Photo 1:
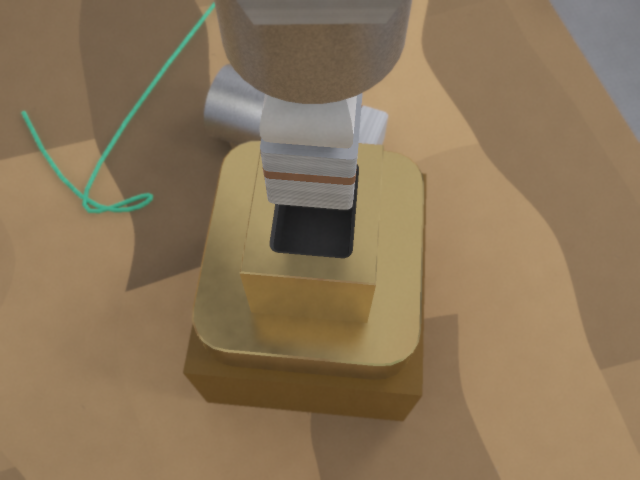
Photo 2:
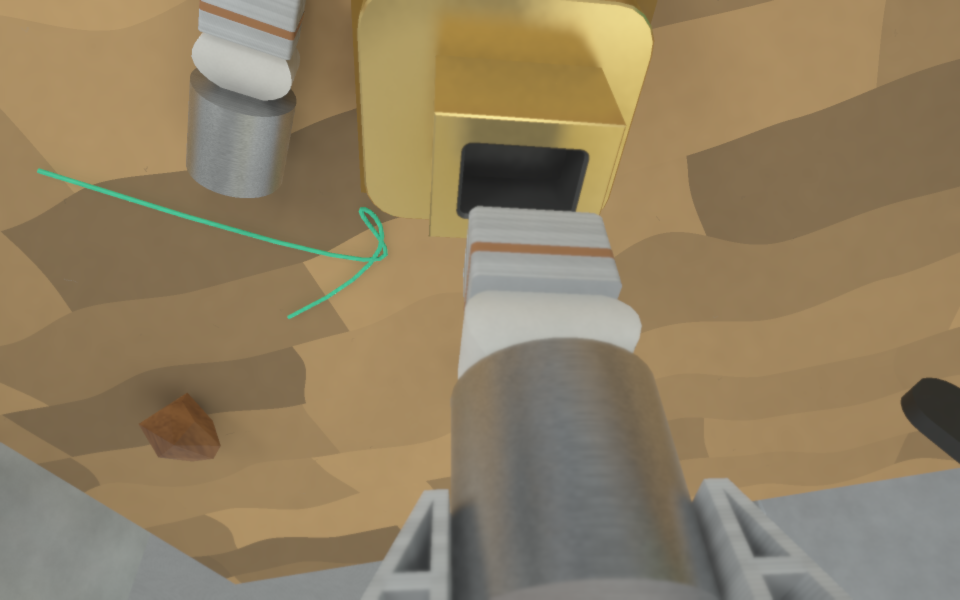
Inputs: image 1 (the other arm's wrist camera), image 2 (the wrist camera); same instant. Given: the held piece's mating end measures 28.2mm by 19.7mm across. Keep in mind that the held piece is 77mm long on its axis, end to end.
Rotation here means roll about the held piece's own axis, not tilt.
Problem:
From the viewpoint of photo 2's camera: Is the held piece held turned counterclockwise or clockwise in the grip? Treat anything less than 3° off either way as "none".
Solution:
Clockwise
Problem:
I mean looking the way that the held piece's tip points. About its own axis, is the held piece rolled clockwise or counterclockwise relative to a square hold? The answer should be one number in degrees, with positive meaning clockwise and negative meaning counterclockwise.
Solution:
6
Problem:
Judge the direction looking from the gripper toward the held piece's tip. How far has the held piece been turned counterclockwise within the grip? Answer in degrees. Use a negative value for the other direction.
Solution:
-6
